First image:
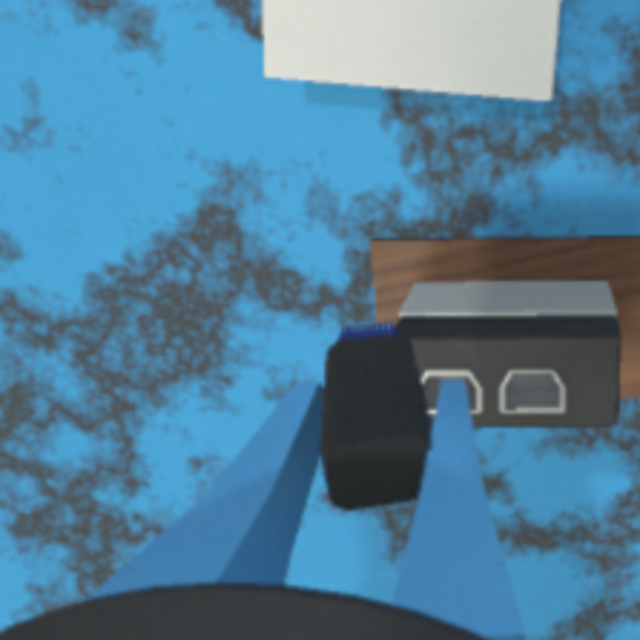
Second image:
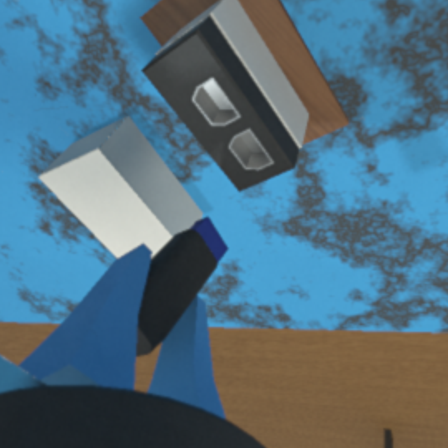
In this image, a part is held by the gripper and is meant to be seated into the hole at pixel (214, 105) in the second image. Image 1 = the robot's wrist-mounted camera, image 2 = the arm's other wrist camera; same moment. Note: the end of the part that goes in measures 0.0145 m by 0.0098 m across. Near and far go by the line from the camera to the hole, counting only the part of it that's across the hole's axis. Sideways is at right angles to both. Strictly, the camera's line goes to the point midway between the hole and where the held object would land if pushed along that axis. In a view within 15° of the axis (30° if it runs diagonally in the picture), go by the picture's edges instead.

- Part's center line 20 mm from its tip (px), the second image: (182, 266)
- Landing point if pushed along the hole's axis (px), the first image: (389, 310)
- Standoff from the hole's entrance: 21.8 mm
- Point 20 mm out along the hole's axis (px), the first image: (531, 431)
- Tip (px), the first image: (369, 345)
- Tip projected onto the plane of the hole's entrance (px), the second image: (224, 198)
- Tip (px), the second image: (208, 236)
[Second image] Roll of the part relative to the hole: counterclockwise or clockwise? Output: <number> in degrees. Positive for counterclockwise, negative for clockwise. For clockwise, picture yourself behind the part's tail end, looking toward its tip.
0
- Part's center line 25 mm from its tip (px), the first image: (374, 396)
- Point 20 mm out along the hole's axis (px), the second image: (196, 135)
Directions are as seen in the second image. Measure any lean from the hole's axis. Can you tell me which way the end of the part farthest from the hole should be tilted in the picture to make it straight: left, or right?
Right
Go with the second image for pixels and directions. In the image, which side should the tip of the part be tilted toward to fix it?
Left
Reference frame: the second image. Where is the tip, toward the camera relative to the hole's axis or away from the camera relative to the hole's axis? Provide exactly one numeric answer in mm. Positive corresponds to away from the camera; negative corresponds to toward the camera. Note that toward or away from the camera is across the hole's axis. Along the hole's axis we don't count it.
37.3
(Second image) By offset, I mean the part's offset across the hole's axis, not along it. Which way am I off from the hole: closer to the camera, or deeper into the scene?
Deeper into the scene.
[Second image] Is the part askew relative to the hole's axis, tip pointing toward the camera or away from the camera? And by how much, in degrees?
Away, 8°
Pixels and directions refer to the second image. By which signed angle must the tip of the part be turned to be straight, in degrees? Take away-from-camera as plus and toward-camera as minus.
-8°
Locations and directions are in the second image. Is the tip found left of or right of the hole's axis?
Right
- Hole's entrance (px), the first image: (532, 391)
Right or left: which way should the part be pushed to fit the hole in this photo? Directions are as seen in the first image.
It should be pushed to the right.
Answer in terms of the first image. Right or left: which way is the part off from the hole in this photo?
It's off to the left.
